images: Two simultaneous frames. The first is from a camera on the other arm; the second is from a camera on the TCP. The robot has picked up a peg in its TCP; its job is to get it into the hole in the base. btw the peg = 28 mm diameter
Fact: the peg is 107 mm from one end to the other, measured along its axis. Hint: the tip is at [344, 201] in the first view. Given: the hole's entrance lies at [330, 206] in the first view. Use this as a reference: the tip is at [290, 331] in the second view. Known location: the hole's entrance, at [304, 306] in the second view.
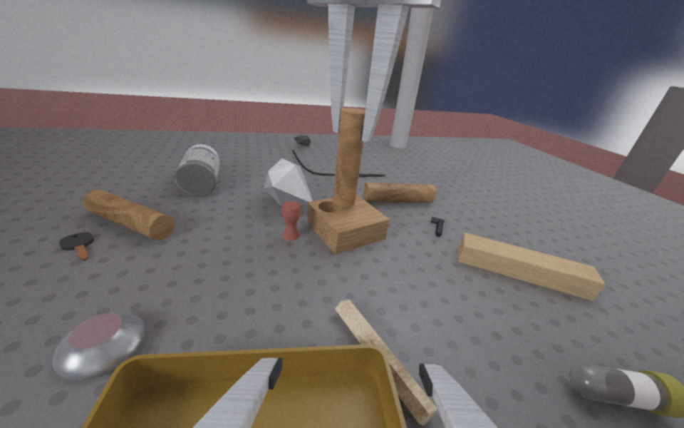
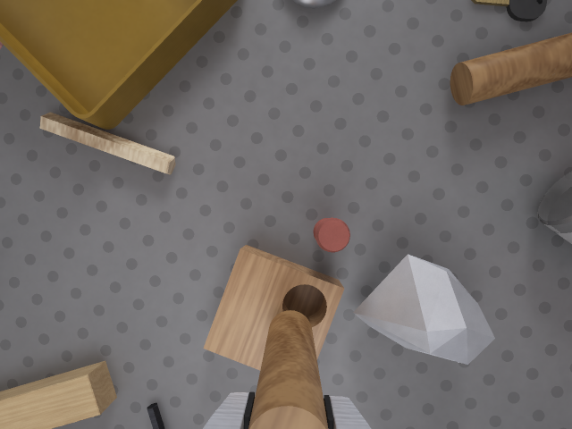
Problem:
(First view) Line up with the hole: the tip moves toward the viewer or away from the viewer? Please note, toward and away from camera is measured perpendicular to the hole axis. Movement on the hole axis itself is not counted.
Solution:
Toward
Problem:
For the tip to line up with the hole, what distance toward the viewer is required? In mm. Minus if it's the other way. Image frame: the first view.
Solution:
6.5
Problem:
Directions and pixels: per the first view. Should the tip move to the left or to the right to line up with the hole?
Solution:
Left
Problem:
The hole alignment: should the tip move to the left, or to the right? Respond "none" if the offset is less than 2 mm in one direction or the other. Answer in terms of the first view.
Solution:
Left
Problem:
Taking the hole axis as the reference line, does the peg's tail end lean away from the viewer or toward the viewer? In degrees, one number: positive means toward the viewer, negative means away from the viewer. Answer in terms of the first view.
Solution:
0.0
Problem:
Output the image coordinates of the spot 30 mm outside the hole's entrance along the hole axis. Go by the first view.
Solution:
[332, 184]
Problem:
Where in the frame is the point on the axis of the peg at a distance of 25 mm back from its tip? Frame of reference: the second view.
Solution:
[290, 347]
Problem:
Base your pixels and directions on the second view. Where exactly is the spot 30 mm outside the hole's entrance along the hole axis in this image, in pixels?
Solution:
[306, 321]
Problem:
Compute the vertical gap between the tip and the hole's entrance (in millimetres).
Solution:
6.1
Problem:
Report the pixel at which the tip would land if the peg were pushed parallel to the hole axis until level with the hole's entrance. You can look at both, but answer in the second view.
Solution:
[290, 328]
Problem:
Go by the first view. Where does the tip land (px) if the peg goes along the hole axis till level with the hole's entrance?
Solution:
[343, 205]
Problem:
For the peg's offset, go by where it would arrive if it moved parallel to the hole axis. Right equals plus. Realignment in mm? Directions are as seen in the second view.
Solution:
9.9 mm
